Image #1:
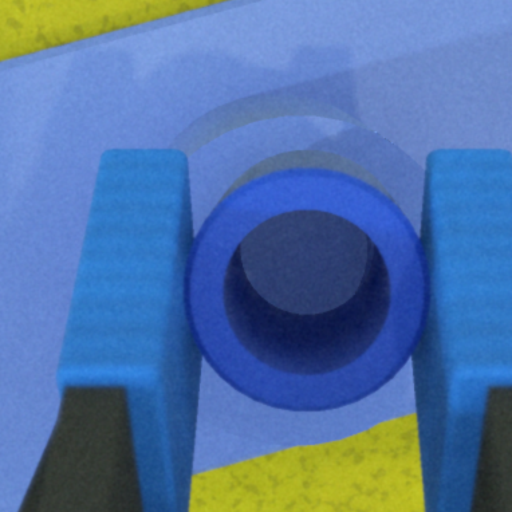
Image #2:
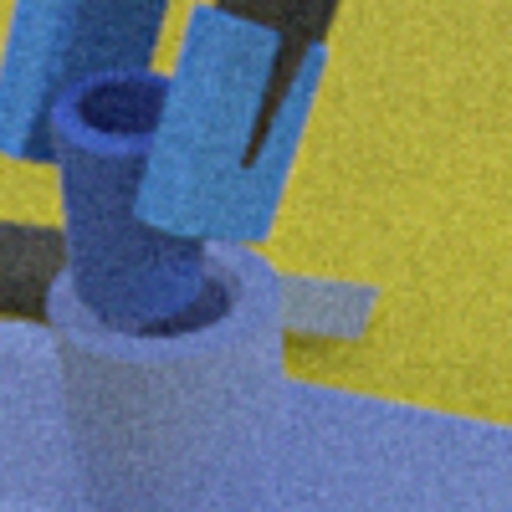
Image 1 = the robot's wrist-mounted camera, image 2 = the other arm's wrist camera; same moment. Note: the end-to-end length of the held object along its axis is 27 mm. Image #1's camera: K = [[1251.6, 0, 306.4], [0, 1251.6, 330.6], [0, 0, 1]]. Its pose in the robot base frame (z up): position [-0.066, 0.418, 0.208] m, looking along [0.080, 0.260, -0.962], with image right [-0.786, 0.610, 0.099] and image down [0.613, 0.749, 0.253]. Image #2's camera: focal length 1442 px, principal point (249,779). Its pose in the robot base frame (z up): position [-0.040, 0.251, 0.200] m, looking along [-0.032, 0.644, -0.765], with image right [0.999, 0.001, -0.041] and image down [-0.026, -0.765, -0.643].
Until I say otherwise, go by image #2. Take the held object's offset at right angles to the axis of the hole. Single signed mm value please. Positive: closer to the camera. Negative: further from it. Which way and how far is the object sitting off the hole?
3.4
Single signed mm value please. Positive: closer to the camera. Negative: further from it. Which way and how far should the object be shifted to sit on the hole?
-3.4
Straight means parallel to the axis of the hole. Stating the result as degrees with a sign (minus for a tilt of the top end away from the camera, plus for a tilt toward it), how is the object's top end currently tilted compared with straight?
+6.4°
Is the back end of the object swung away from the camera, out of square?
No
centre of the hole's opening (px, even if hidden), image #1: (299,286)
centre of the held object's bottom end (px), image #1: (306,249)
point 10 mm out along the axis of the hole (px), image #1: (309,309)
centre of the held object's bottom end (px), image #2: (138,277)
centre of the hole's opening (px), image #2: (164,293)
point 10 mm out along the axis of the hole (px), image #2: (158,231)
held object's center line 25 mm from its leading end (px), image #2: (126,118)
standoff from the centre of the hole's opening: 5.0 mm
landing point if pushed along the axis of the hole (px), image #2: (141,307)
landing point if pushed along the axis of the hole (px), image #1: (302,239)
